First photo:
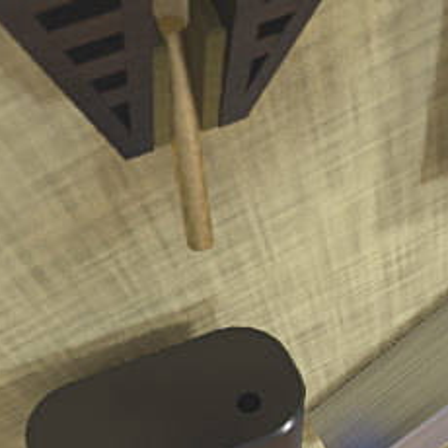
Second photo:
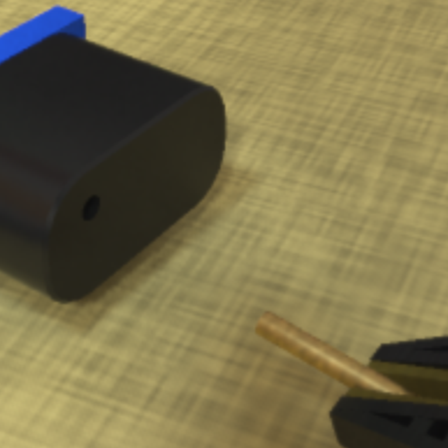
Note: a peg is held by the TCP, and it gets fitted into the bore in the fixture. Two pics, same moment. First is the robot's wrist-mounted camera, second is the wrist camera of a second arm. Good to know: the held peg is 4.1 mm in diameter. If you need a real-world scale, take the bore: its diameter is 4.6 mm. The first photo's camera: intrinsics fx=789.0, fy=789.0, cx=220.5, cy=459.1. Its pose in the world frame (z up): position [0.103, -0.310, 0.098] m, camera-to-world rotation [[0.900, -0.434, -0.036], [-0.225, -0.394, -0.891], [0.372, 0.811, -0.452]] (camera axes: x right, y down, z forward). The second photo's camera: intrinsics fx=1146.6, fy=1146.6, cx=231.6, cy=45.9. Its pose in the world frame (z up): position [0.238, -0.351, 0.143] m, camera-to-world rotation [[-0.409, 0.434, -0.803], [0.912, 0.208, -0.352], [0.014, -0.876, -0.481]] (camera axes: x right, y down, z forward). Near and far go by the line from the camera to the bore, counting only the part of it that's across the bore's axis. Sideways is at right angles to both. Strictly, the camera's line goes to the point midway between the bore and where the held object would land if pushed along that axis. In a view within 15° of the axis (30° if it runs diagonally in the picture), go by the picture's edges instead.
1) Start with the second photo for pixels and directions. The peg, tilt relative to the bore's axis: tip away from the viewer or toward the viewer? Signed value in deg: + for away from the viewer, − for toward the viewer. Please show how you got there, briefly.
If it were straight, the peg would be seen about 67° from end-on
It's seen about 71° from end-on
Its back end leans 71 - 67 = 4° away from the viewer, so its tip points toward the viewer
So: -4
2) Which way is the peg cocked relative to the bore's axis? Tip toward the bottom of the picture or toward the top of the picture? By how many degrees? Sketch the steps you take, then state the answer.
Tip at [262, 322]
20 mm back along its center line: [372, 385]
If it were straight, that would be at [374, 376]
The difference has a component of 9.3 px toward the bottom of the picture
At about 6.83 px/mm, that's 9.3 / 6.83 = 1.4 mm
Its back end leans asin(1.4 / 20) = 4° that way, so its tip points toward the top of the picture
So: Up, 4 deg
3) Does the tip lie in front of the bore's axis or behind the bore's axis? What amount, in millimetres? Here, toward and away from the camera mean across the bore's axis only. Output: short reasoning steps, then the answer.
The second photo: tip at [262, 322], bore at [91, 208]
The first photo: tip at [200, 242], bore at [248, 402]
Let g be the gap along the axis, d the offset away from the second photo's camera, and s the offset downward in the second photo
s ≈ 4.7 mm
In the second photo it looks 32.1 mm out along the axis: 0.84 g + 0.54 d - 0.01 s = 32.1
In the first photo it looks -5.9 mm across the axis (right is positive): -0.9 d + 0.43 s = -5.9
Solving: g = 32.6 mm, d = 8.8 mm
So: Behind, 8.8 mm
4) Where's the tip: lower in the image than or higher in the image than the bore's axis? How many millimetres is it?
Lower, 4.7 mm
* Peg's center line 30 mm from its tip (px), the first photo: [171, 43]
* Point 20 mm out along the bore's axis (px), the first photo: [245, 335]
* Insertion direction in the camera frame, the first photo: [0.06, 0.47, 0.88]
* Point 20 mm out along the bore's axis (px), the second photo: [187, 253]
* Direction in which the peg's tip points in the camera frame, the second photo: [-0.82, -0.37, 0.44]
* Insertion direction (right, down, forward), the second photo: [-0.82, -0.28, 0.49]
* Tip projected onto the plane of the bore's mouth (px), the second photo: [104, 245]
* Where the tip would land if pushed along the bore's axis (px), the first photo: [214, 366]
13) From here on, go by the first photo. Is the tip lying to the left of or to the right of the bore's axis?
Left
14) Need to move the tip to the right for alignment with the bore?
Yes
